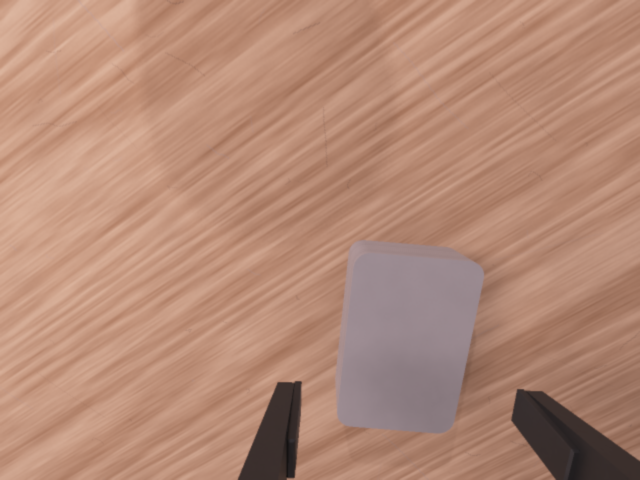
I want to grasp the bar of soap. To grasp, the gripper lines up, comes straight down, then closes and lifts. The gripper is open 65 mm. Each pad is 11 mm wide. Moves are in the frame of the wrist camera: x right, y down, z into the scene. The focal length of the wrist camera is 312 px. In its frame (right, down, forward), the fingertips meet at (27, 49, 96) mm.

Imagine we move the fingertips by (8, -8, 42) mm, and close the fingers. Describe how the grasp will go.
It's held firmly, and lifts cleanly.

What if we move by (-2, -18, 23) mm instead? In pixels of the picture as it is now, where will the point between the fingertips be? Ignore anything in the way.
(385, 323)

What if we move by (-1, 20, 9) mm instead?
(396, 446)

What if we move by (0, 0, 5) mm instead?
(403, 392)

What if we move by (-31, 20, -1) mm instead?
(306, 468)
